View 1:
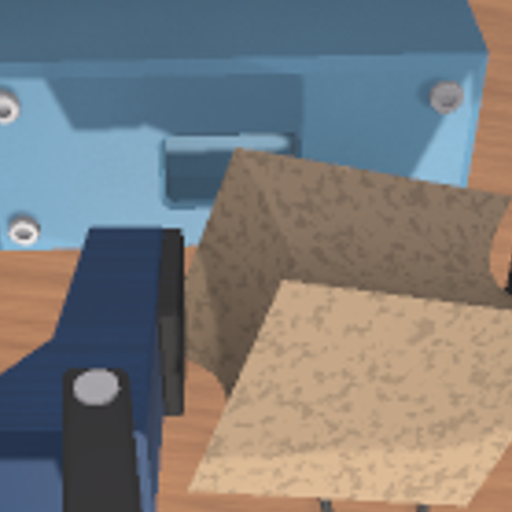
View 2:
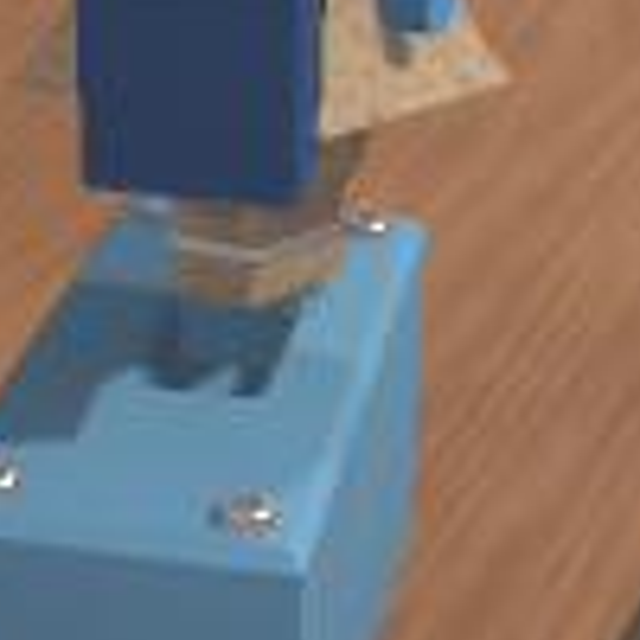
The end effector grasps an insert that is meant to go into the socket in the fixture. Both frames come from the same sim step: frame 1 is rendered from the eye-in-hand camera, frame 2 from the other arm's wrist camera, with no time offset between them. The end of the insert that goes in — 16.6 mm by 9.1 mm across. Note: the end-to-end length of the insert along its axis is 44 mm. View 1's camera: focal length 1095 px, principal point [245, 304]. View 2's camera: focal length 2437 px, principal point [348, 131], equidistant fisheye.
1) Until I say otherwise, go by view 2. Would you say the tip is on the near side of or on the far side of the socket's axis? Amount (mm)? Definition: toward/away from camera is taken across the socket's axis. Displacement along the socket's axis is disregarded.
9.1 mm to the far side
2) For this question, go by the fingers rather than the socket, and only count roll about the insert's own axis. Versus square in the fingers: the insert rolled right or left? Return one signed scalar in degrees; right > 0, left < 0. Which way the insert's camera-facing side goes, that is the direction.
-19
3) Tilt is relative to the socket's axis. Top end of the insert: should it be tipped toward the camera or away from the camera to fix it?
toward
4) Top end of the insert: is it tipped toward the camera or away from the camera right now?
away
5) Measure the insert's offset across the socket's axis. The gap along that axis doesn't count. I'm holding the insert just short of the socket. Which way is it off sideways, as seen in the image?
Right.
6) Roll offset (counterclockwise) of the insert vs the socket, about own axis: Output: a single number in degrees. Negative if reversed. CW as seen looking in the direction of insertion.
-19
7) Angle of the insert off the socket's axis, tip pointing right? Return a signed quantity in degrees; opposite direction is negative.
-2
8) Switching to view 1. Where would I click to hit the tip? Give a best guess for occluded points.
[297, 188]
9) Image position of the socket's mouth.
[230, 172]
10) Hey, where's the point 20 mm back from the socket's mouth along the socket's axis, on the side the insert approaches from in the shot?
[235, 261]
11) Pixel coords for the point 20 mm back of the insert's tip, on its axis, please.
[333, 277]
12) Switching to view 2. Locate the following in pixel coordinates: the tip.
[255, 283]
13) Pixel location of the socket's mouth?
[215, 342]
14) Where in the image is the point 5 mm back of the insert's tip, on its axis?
[258, 232]
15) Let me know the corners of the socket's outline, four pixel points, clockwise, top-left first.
[177, 294], [295, 307], [255, 394], [129, 380]
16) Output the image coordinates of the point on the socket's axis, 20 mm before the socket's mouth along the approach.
[219, 138]
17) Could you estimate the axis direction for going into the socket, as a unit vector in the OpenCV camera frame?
[-0.04, 0.93, 0.35]
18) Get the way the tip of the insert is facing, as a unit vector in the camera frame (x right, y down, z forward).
[-0.07, 0.98, 0.20]
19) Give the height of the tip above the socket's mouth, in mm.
1.9
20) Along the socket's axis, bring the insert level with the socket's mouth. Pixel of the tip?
[254, 302]
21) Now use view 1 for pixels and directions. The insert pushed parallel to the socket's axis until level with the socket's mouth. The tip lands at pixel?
[296, 180]
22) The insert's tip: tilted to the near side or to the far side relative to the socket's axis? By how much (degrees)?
1° to the near side
